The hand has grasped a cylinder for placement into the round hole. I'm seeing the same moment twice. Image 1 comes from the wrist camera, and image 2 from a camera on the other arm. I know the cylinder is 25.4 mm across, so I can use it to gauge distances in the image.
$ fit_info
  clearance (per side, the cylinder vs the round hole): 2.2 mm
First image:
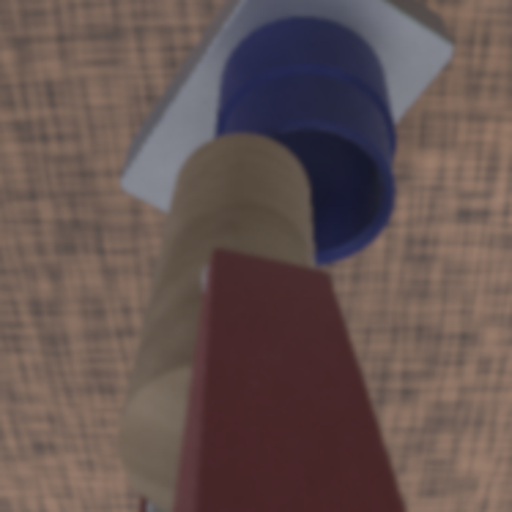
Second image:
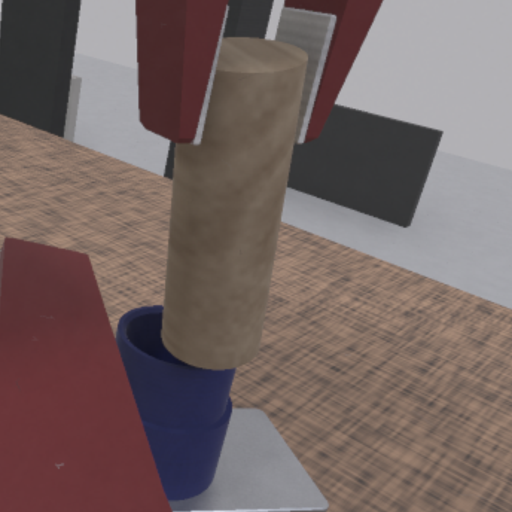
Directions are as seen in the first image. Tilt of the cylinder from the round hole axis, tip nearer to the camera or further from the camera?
further

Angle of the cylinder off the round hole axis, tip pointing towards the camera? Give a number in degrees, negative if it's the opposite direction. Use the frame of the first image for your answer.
-10.9

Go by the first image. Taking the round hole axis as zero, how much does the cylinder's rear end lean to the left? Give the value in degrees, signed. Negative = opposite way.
-0.1

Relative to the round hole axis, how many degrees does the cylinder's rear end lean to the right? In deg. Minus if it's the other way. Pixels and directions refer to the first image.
0.1

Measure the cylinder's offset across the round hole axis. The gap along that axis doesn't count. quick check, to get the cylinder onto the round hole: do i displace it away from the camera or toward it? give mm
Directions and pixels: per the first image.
away from the camera, 5.1 mm

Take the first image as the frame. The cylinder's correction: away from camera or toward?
Away from the camera.
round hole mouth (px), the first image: [307, 197]
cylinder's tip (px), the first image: [241, 196]
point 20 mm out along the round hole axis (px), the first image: [310, 260]
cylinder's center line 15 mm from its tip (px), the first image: [238, 231]
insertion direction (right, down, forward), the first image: [0.03, -0.64, 0.77]
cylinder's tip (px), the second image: [210, 338]
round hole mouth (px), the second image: [178, 335]
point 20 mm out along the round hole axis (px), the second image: [192, 272]
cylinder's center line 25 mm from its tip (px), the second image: [219, 257]
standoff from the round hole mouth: 7.4 mm
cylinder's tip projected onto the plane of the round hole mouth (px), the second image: [204, 361]
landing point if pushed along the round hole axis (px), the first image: [242, 175]
